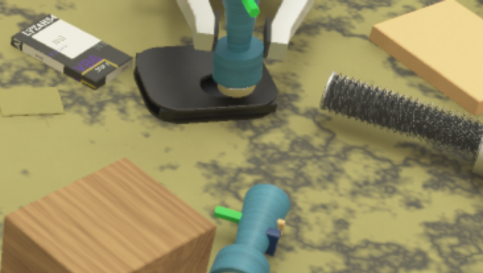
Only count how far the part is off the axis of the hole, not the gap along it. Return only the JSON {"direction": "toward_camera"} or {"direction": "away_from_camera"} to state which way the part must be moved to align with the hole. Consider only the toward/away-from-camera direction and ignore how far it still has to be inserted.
{"direction": "away_from_camera"}
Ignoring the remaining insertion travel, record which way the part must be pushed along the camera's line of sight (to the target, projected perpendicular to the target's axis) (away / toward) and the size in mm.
Away, 4.2 mm
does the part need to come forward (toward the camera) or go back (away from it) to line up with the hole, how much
back, 4.2 mm
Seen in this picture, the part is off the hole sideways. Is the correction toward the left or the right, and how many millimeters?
Toward the left, 8.5 mm
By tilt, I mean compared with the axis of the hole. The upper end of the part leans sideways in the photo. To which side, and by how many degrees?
Left, 7°
